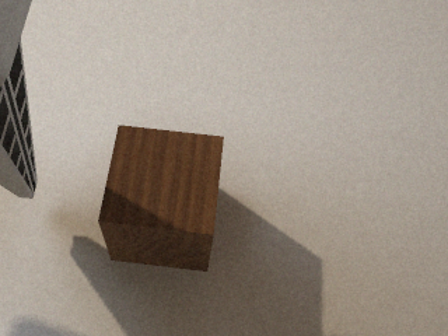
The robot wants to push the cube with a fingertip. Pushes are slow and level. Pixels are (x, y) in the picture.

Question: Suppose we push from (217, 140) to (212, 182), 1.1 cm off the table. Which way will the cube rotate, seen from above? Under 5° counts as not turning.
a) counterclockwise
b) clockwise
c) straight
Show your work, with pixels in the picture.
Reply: In the picture, it goes mostly down.
The center of mass is at (164, 201). Projected to the push's height, it's at (165, 210).
The push's line passes right of the center of mass.
Pushing down, right of the center of mass, turns it clockwise.
Answer: b
